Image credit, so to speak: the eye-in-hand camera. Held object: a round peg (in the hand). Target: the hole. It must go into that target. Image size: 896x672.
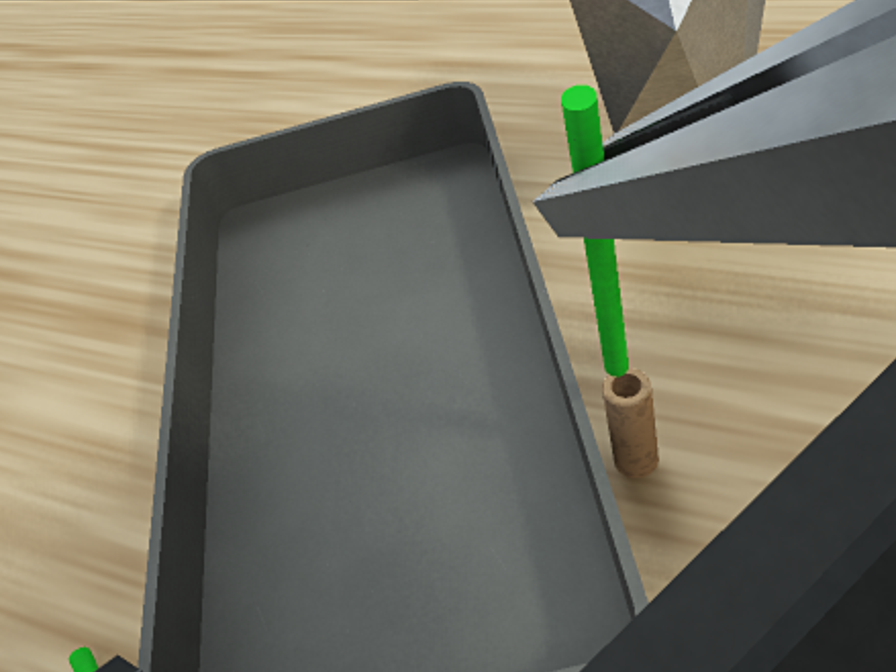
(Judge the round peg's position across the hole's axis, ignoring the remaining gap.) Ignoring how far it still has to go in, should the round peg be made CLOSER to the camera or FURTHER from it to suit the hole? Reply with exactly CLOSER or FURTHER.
FURTHER
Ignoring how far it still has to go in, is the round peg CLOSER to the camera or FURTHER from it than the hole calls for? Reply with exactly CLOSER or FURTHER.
CLOSER
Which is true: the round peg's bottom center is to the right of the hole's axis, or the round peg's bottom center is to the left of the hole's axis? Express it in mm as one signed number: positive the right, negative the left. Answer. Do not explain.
-1.3
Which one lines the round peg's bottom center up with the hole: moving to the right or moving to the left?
Right
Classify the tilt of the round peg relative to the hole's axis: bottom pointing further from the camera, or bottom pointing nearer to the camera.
Further
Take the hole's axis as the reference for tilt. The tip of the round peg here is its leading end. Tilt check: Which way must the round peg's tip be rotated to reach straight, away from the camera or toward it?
The tip must be rotated 10° toward the camera.
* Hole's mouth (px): (626, 385)
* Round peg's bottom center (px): (616, 366)
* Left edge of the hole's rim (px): (610, 387)
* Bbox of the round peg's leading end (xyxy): [604, 355, 629, 376]
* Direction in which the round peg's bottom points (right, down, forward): [0.22, 0.53, 0.82]
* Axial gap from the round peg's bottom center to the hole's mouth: 9.2 mm
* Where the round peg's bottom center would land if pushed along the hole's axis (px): (620, 395)
